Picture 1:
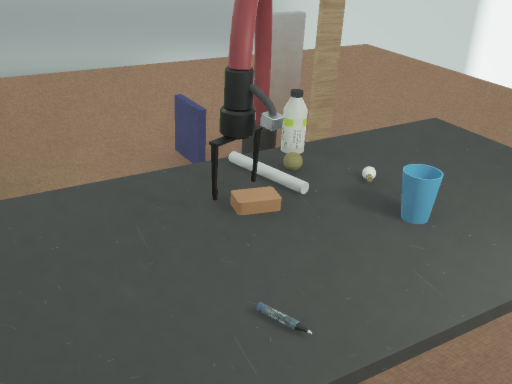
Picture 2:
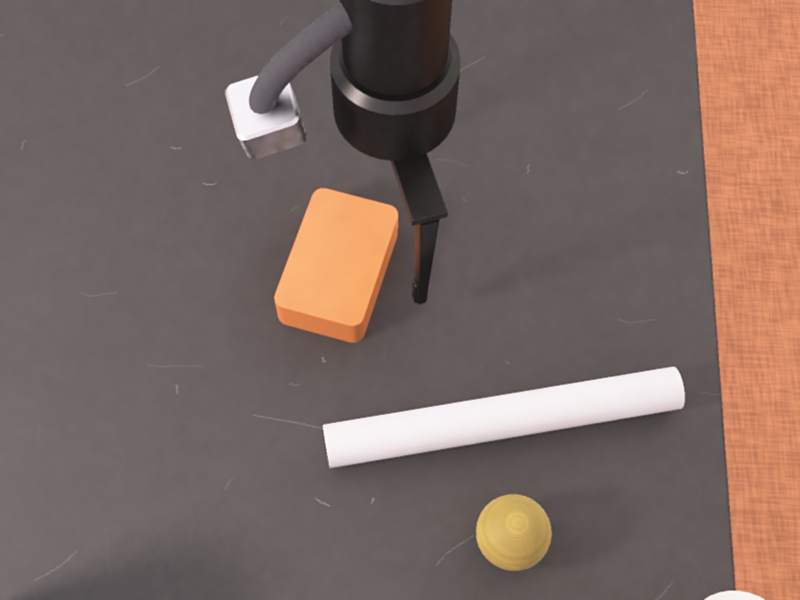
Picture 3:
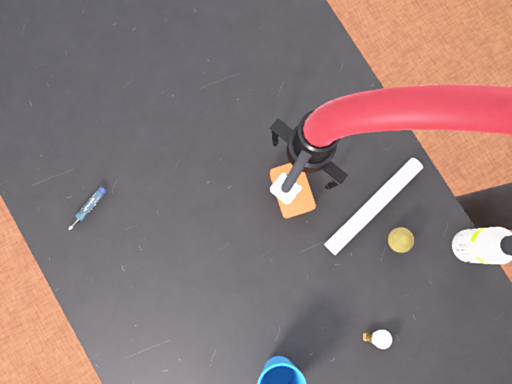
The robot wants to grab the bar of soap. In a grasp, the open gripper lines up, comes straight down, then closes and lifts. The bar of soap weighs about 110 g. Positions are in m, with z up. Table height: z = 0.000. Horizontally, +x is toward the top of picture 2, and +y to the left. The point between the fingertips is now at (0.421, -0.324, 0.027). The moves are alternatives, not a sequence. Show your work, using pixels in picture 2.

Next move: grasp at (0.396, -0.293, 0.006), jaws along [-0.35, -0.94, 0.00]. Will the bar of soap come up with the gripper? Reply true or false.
Open fingertips: (268, 242) and (426, 296)
Their height above the table: 0.006 m
Way in: clear.
The fingers overlap it by 0.020 m from their tips.
Width at the pads: 0.057 m
Once gripped, the pads press on it head-on.
Weight: about 110 g
Center of mass: (338, 264), 0.003 m horizontally from the middle of where it's gripped
The pads can hold that.
Answer: true

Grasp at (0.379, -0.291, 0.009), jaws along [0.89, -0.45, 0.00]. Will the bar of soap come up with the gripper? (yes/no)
Open fingertips: (300, 360) and (381, 222)
Their height above the table: 0.009 m
Way in: a finger hits the bar of soap at (386, 211).
Answer: no

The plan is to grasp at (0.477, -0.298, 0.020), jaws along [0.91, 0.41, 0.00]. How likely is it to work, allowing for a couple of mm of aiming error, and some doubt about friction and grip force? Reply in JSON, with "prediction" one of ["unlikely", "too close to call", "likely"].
Open fingertips: (322, 88) and (388, 216)
Their height above the table: 0.020 m
Way in: a finger hits the bar of soap at (394, 211).
Answer: {"prediction": "unlikely"}

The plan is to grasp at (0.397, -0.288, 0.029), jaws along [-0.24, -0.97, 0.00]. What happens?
Open fingertips: (253, 232) and (422, 270)
Their height above the table: 0.029 m
Way in: clear.
Between the pads: nothing. They close 0.003 m short of it.
Answer: The fingers miss it, and close on air.
